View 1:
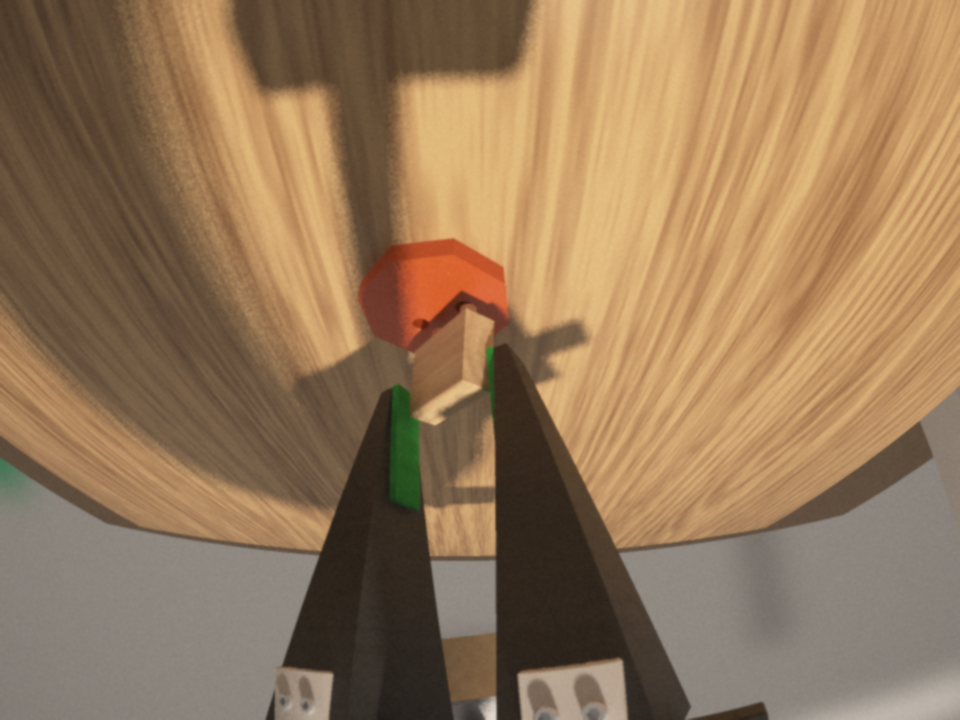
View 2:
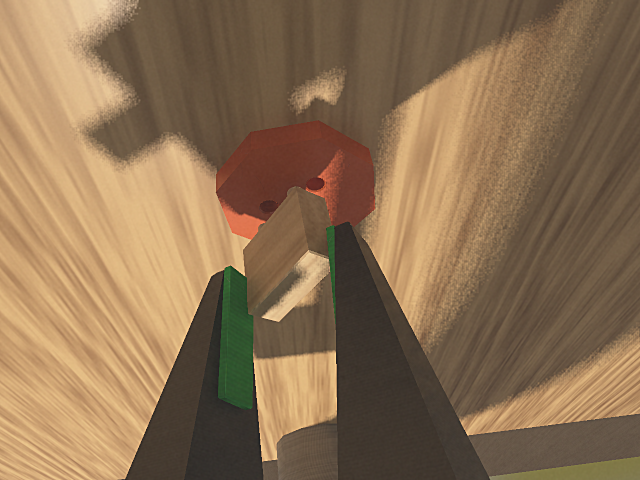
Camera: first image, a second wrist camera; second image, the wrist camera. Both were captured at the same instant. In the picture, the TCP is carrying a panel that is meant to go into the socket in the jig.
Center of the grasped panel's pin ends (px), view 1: [453, 320]
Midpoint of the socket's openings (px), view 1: [441, 316]
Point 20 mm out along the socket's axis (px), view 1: [439, 367]
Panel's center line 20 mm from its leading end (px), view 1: [449, 374]
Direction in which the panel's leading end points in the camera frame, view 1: [0.03, -0.85, 0.52]
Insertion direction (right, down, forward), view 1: [-0.02, -0.81, 0.58]
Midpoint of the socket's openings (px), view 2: [292, 196]
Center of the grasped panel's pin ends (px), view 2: [280, 209]
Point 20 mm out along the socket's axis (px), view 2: [298, 248]
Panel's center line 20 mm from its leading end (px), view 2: [288, 260]
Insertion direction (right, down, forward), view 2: [-0.12, -0.78, 0.61]
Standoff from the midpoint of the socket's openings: 3.3 mm
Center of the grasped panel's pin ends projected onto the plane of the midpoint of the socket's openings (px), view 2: [279, 201]
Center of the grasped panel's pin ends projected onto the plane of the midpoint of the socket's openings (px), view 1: [453, 312]
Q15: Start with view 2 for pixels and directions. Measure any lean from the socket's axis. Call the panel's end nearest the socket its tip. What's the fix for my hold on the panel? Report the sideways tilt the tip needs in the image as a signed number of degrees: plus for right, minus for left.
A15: 3°
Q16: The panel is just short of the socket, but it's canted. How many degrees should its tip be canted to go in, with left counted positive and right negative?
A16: -3°
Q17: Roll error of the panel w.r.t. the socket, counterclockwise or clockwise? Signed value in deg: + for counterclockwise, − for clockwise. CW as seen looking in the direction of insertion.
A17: 24
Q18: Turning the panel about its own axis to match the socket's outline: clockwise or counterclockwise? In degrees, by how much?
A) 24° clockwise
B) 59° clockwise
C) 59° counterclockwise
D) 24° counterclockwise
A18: A
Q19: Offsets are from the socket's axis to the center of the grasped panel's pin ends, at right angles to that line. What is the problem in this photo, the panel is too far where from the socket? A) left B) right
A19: A
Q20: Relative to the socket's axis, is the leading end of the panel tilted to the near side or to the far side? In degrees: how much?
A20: Far side, 4°
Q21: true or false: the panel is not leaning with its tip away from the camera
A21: false
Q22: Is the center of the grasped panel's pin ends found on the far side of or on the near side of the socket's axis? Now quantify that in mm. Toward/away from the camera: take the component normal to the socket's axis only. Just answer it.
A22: Far side, 1.8 mm
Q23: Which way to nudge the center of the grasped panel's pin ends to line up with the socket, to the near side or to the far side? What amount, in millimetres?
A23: Near side, 1.8 mm
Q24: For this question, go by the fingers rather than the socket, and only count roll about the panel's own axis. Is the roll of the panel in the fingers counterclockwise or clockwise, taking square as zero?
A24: Counterclockwise
